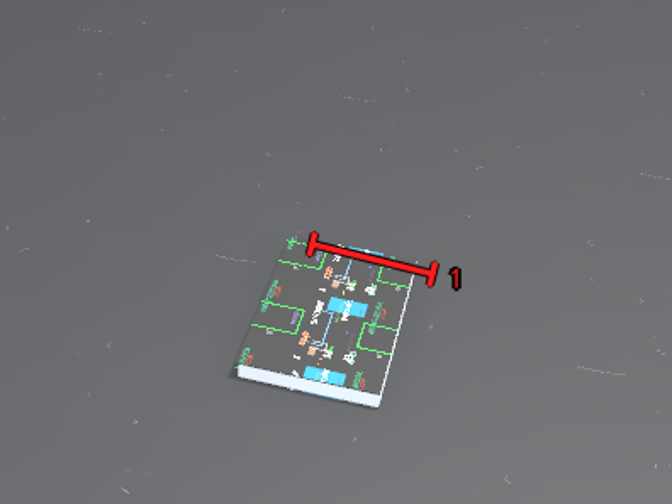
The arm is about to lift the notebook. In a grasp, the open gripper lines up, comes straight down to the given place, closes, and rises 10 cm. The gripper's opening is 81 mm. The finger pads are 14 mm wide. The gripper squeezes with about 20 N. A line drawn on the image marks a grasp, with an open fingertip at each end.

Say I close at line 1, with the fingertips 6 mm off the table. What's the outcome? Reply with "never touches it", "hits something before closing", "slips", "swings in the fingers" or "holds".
hits something before closing
